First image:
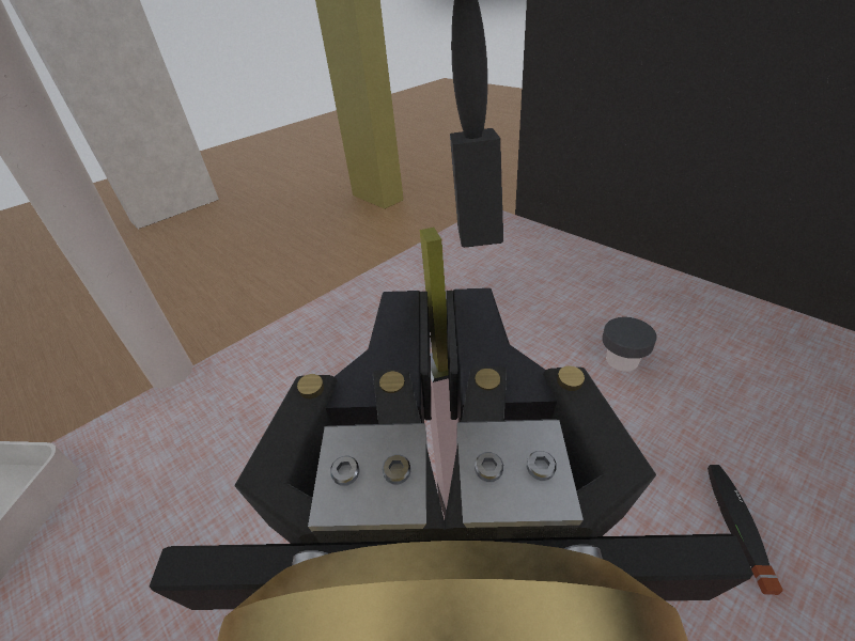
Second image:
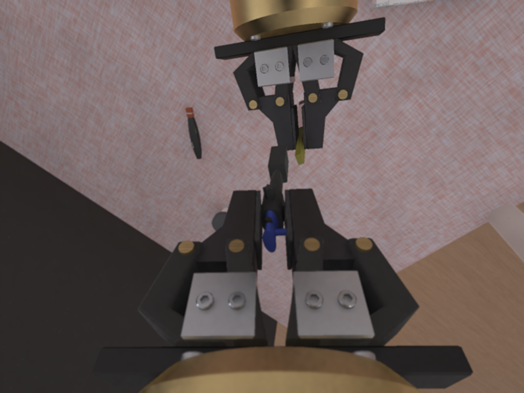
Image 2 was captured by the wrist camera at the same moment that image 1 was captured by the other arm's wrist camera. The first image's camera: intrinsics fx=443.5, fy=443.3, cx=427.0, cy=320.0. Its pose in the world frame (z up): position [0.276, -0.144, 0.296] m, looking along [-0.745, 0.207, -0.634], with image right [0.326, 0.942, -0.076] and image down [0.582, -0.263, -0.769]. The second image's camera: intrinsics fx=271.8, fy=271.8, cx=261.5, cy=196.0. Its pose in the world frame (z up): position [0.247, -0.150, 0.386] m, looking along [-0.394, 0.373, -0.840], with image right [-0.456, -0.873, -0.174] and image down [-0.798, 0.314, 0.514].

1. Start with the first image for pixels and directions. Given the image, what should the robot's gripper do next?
Tilt the grasped component's tail end 2 deg to the right and 6 deg nearer to the camera, pivoting on its leading end. Turn it 14 deg anticlockwise, as seen from its tail end. Shift the grasped component 10.0 mm to the left and 3.8 mm further from the camera. Then guide it straight on.
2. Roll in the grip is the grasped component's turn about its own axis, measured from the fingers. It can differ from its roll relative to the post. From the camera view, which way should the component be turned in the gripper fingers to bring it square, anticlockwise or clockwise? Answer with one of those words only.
clockwise
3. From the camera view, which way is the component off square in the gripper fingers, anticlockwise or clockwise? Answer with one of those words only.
anticlockwise
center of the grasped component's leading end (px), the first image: (479, 235)
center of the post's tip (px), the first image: (430, 234)
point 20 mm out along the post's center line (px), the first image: (421, 134)
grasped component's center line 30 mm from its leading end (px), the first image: (469, 62)
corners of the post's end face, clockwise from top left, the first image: (419, 229), (434, 227), (441, 239), (426, 242)
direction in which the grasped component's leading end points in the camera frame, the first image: [0.12, 0.84, 0.53]
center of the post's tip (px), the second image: (299, 159)
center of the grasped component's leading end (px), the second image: (280, 154)
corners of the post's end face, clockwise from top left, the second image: (294, 155), (300, 153), (304, 163), (298, 165)
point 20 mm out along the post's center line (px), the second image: (297, 177)
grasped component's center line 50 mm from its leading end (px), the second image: (272, 218)
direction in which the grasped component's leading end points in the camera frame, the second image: [0.11, -0.61, 0.78]
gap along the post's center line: 1.1 mm
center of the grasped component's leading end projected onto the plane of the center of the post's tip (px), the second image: (280, 153)
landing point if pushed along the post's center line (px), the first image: (479, 240)
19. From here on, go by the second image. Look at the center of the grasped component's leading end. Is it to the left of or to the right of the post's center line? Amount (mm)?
left, 10.6 mm
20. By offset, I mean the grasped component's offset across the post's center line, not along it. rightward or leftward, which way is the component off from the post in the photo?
leftward
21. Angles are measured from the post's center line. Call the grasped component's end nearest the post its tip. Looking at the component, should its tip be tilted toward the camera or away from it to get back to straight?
away
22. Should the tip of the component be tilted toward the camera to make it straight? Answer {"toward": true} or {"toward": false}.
{"toward": false}
